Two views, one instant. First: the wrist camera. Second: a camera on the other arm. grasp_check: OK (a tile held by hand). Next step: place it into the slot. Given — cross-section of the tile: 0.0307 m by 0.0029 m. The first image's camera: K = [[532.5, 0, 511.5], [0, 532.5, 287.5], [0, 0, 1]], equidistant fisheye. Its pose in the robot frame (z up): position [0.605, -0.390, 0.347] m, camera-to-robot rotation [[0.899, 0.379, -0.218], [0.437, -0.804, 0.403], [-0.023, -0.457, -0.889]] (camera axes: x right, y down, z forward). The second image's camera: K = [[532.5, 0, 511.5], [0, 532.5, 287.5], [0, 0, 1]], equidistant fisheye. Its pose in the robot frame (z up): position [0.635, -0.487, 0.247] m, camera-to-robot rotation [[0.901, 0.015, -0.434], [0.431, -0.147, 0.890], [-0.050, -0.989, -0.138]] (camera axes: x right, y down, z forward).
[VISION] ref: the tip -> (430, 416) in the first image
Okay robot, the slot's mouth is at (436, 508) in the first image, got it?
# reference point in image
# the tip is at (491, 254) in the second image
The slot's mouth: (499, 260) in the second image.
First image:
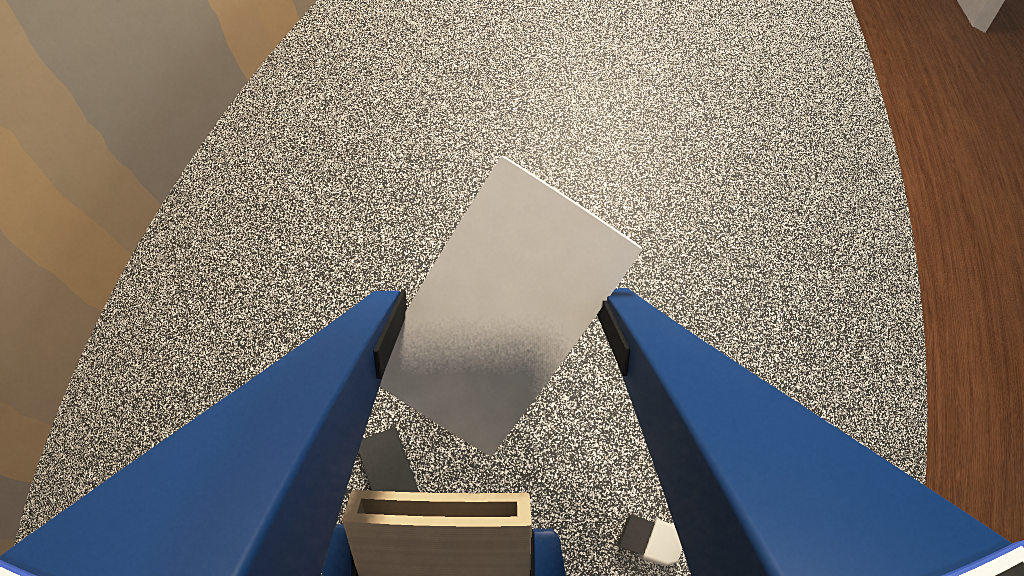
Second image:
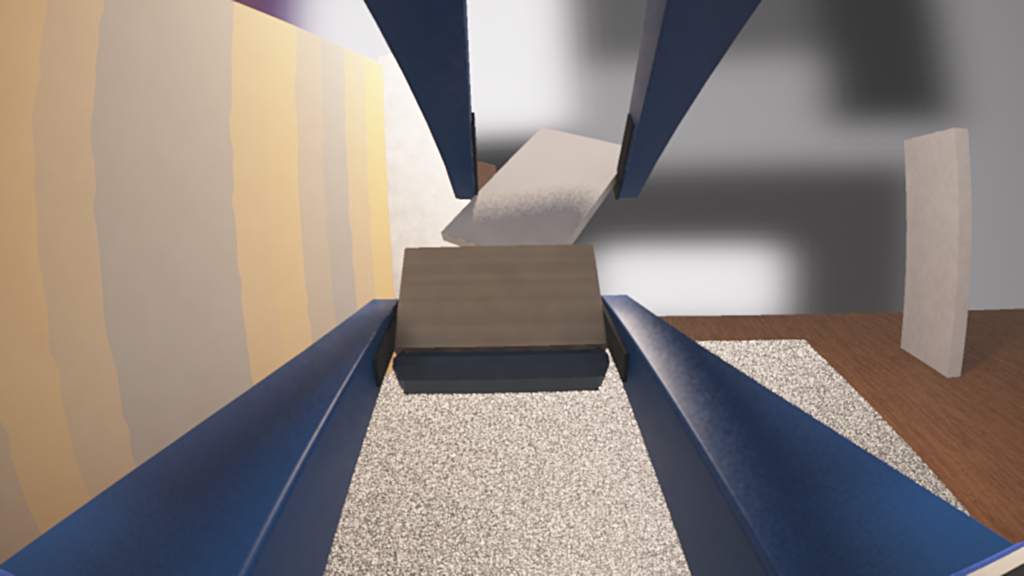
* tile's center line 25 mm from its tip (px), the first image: (492, 322)
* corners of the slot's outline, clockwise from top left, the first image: (361, 498), (517, 501), (517, 516), (356, 513)
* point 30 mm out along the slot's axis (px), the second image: (497, 160)
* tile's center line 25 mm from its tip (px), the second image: (542, 193)
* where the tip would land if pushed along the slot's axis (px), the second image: (491, 300)
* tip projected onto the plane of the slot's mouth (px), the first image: (434, 464)
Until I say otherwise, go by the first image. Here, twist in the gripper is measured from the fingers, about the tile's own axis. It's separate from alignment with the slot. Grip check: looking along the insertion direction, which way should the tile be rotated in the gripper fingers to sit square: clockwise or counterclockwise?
Counterclockwise
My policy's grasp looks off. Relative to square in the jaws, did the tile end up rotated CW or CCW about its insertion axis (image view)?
CW
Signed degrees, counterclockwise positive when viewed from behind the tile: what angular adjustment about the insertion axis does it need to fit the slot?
+10
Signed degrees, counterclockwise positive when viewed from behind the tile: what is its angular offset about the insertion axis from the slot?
-10
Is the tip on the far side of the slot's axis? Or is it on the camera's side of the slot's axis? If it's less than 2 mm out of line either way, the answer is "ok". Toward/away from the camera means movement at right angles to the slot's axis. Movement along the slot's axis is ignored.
far side
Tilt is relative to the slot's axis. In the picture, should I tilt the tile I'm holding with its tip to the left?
No
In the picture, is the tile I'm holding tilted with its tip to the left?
Yes
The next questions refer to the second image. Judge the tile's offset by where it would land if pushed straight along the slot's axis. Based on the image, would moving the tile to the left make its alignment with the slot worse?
Yes
